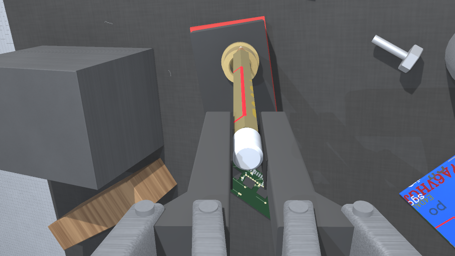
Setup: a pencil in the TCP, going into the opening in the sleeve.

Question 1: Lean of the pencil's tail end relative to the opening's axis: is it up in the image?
No
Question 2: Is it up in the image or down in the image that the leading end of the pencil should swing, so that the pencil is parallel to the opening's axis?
Down
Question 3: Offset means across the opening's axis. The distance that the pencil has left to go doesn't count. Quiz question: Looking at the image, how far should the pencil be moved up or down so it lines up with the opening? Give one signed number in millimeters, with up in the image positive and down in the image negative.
-12.0 mm
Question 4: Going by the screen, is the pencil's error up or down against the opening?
The error is up on the screen.
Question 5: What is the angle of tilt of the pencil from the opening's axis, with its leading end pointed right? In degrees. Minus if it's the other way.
-1
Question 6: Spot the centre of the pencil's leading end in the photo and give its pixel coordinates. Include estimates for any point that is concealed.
[240, 47]
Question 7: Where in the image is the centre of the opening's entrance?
[240, 66]
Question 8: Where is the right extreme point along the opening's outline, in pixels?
[250, 66]
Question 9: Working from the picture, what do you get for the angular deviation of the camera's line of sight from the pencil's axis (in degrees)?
15
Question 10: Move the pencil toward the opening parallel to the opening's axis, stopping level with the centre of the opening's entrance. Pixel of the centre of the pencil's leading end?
[240, 47]
